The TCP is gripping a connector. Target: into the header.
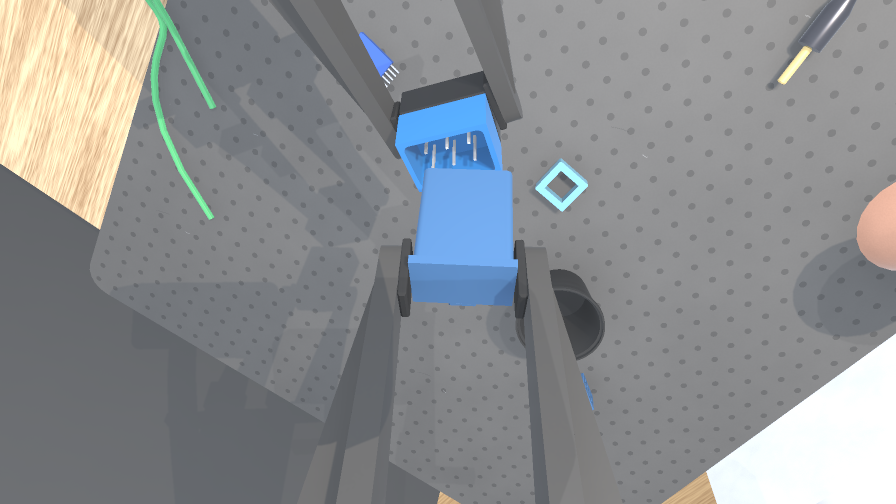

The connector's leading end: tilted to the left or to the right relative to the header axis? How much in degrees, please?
right, 2 deg

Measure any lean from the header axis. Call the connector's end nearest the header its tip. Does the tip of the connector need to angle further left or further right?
Further left

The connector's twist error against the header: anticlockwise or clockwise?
The twist error is clockwise.

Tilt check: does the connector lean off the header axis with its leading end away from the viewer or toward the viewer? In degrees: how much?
toward, 1 deg

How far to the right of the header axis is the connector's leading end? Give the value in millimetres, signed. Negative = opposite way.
4.6

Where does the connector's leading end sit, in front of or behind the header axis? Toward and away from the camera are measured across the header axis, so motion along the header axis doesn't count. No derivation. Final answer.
in front

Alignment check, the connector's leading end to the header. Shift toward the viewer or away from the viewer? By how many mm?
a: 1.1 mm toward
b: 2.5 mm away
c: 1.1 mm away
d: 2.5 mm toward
b
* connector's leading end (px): (467, 189)
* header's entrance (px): (450, 160)
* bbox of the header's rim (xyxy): [402, 129, 496, 187]
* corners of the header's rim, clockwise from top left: (402, 148), (482, 129), (496, 171), (422, 187)
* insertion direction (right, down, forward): [0.02, -0.79, 0.61]
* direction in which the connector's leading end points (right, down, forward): [0.06, -0.80, 0.60]
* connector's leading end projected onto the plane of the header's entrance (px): (467, 153)
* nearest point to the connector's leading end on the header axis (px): (449, 196)
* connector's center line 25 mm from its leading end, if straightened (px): (467, 271)
